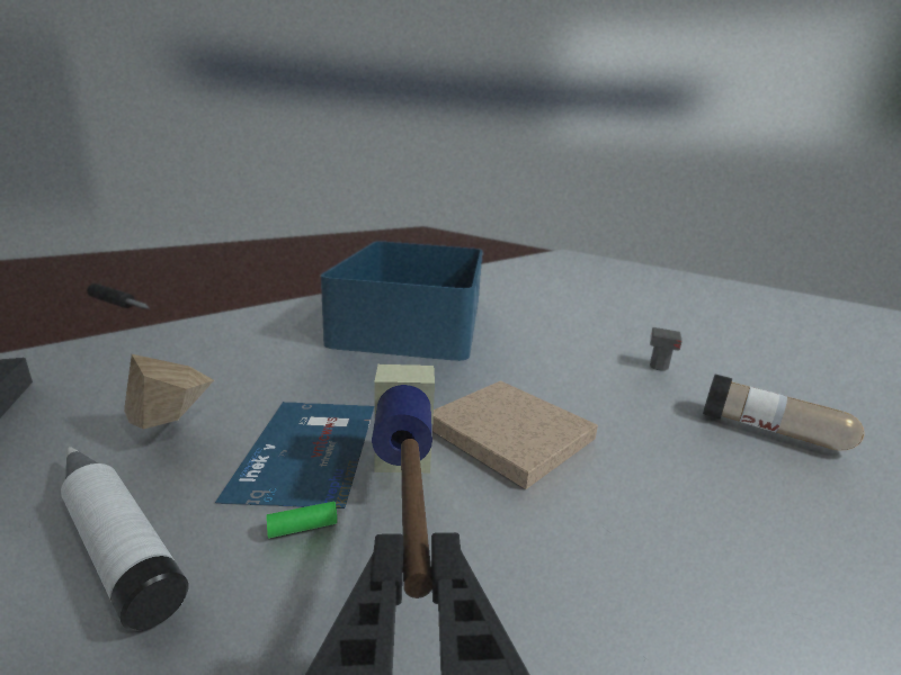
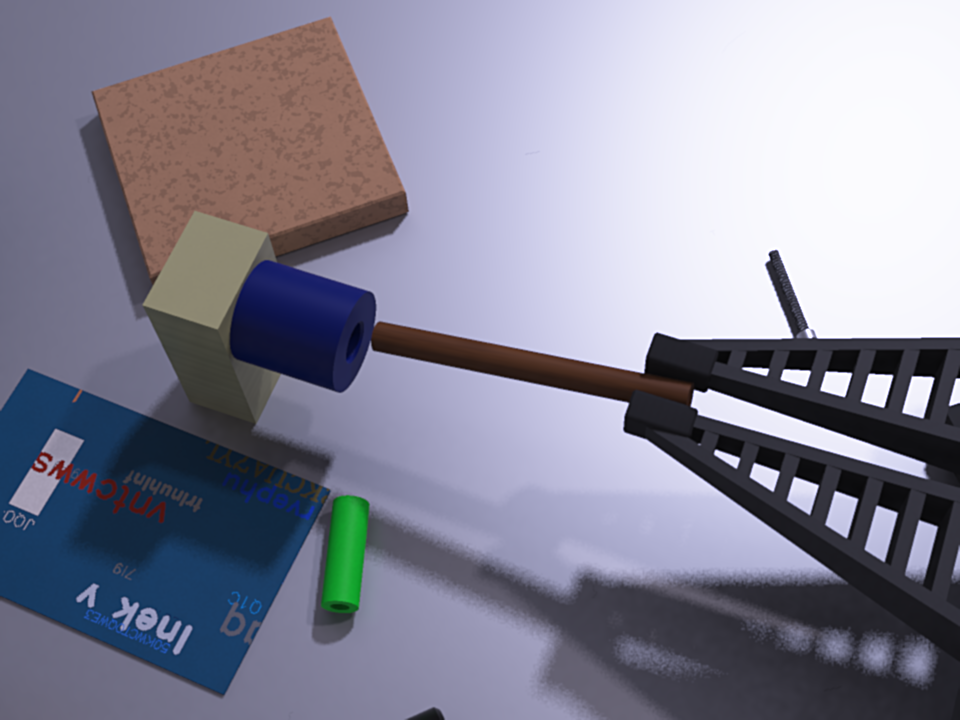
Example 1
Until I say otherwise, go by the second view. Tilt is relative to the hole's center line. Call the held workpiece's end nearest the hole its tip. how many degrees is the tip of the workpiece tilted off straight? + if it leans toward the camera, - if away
-6°
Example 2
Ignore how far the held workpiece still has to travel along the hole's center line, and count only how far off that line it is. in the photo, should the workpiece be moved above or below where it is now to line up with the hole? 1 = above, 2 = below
2
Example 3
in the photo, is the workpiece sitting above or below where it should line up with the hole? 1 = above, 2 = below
1
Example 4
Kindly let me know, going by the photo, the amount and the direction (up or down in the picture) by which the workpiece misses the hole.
Up, 3 mm
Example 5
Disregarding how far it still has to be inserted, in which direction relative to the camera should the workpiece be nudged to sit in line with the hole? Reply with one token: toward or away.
toward
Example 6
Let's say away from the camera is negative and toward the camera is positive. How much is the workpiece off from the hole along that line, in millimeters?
-1 mm
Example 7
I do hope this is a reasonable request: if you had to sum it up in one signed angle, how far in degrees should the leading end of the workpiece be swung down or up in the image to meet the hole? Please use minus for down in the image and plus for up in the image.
+6°
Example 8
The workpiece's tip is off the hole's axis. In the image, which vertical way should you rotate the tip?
Up
